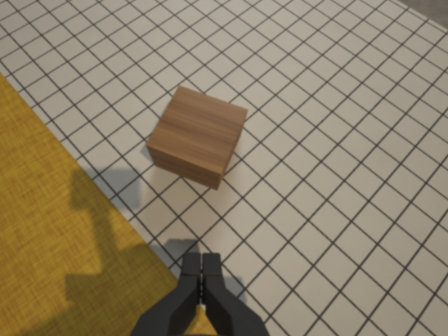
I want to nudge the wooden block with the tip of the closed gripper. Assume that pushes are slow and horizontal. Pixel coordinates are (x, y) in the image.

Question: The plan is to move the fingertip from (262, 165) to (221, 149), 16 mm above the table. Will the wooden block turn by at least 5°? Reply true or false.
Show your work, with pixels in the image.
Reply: In the image, it goes mostly left.
The center of mass is at (198, 139).
The push's line passes through the center of mass.
Pushing left, through the center of mass, slides it with almost no turn.
Answer: false
